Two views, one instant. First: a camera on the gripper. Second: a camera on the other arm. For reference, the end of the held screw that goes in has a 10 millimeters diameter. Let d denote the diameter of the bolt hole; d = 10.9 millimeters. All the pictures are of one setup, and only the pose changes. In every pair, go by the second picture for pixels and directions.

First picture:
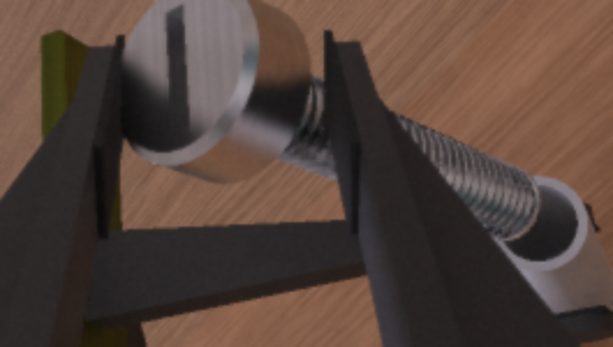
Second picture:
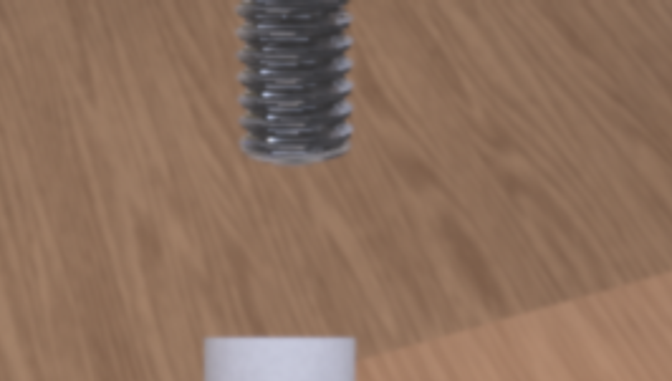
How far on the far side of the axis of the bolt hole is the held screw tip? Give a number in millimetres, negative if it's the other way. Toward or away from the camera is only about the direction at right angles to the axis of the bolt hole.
-1.8

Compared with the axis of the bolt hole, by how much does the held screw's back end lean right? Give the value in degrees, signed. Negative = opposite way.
-1

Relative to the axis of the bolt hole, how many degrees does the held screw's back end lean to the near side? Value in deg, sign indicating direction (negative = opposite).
+21
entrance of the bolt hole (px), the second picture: (279, 337)

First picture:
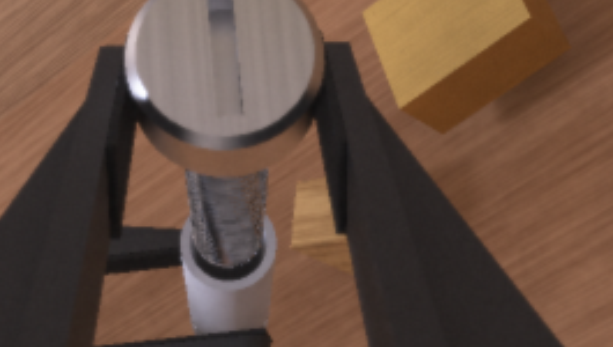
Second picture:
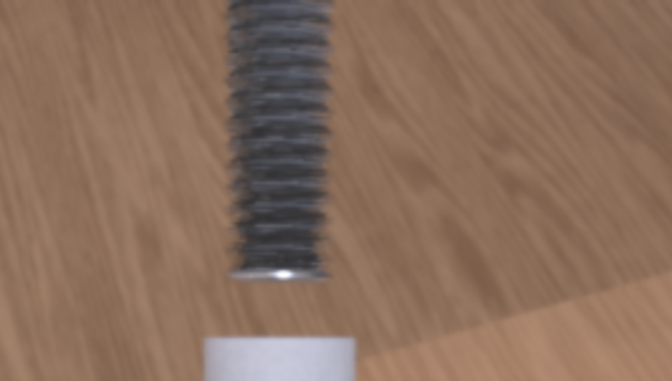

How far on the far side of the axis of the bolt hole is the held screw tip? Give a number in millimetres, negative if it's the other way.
0.0

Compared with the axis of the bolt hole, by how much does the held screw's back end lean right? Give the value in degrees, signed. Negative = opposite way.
0

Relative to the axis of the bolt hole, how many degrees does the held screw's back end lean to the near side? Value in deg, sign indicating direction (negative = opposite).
0
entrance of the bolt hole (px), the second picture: (279, 337)
